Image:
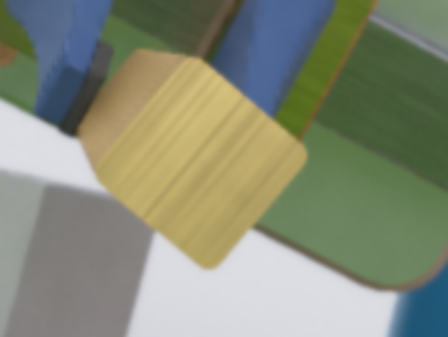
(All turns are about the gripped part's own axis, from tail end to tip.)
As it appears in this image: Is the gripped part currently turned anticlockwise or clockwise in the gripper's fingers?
clockwise
